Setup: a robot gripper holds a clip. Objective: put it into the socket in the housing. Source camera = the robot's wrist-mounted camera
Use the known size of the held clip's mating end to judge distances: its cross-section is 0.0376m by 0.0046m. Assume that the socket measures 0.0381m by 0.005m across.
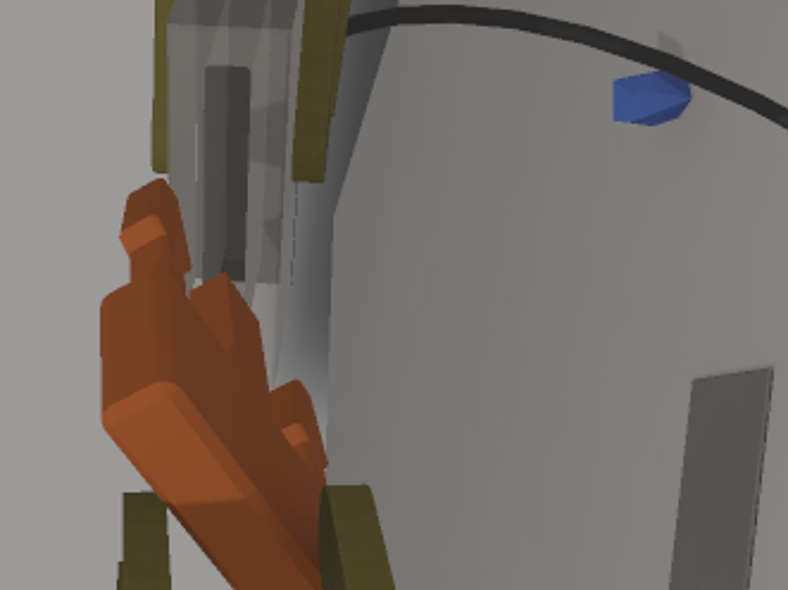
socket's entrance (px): (224, 223)
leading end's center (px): (223, 303)
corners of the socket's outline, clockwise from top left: (204, 64), (251, 66), (242, 360), (202, 357)
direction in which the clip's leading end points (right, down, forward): [-0.03, -0.68, 0.73]
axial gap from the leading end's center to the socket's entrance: 13.5 mm
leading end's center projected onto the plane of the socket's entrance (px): (238, 239)
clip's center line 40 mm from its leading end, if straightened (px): (170, 549)
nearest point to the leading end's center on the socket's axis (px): (209, 287)

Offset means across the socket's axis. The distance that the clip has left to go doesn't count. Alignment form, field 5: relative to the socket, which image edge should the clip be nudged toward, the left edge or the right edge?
Left edge

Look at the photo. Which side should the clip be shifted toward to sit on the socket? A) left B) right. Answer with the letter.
A

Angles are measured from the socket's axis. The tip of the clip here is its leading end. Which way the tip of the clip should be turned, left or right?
It should be turned to the right.

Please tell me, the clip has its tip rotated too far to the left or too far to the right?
Too far to the left.

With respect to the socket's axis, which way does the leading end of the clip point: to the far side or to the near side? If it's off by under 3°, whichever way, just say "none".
none

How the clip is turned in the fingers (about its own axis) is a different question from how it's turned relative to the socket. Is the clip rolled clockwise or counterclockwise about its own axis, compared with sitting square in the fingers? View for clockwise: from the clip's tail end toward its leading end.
counterclockwise

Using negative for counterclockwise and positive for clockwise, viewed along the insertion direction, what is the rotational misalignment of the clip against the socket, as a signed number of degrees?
-31°

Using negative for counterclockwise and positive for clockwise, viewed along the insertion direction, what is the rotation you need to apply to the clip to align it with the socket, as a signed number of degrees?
+31°
